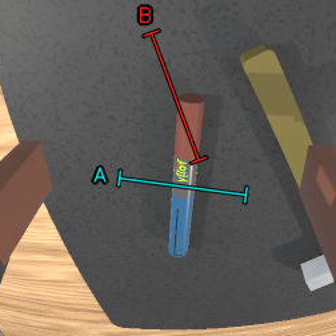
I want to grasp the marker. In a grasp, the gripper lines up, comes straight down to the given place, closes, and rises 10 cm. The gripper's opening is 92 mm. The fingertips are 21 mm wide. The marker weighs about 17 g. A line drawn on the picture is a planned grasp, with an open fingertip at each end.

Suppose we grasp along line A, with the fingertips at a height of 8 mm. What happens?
It's held firmly, and lifts cleanly.
